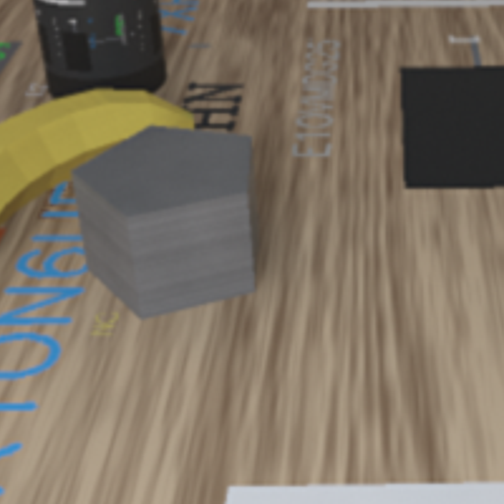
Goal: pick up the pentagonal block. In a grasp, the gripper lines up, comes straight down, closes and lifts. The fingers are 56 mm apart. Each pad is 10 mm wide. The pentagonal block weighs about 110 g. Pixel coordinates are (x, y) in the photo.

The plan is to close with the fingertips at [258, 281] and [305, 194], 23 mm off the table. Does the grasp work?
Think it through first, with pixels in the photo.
Way in: clear.
Between the pads: nothing. They close 5 mm to the side of it.
Answer: No.
